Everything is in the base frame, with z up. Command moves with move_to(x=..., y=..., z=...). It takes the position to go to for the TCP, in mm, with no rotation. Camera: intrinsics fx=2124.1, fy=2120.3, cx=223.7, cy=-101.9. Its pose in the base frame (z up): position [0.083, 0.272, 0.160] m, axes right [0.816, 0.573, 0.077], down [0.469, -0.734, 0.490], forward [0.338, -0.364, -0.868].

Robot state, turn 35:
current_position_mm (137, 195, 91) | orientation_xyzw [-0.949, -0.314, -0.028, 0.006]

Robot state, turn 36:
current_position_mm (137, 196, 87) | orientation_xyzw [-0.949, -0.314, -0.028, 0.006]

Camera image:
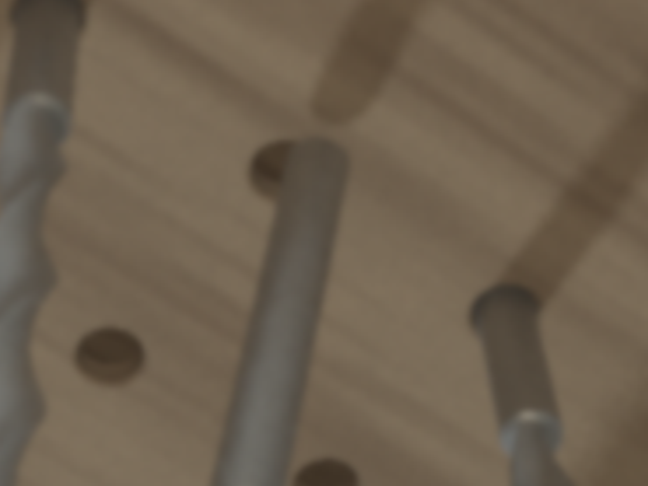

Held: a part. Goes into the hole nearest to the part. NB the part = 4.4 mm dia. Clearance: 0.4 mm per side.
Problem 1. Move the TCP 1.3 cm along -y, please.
move_to(x=137, y=183, z=87)
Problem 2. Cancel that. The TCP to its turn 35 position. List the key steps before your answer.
Now at (137, 196, 87)
Move by (0, -1, 4)
x: 137 + 0 = 137
y: 196 - 1 = 195
z: 87 + 4 = 91
Answer: move_to(x=137, y=195, z=91)
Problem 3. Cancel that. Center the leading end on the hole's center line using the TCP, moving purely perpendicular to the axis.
move_to(x=137, y=192, z=87)
